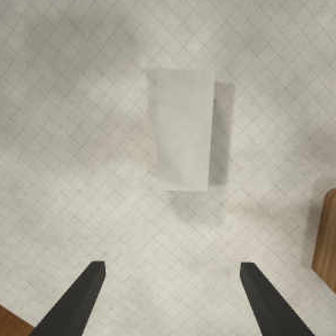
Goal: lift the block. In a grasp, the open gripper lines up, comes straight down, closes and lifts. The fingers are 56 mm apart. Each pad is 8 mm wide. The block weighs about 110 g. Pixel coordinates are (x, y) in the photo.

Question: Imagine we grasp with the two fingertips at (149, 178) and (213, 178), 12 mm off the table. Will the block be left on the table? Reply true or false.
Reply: false
